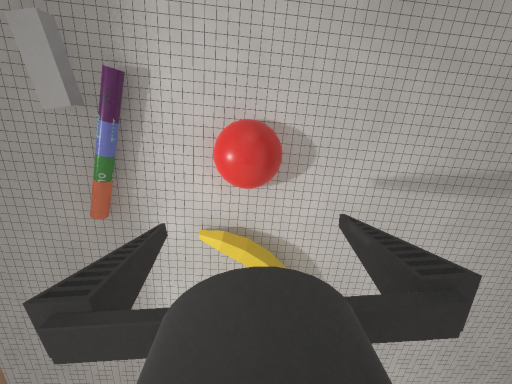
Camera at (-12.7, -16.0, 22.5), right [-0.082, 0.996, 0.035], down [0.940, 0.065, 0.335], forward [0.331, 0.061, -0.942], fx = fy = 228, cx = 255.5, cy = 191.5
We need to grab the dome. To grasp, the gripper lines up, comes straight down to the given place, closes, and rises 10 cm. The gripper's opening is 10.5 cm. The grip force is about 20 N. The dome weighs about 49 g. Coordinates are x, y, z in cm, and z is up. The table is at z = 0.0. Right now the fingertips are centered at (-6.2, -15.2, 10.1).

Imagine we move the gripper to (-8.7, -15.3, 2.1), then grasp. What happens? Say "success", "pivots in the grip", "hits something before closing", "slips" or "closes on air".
slips
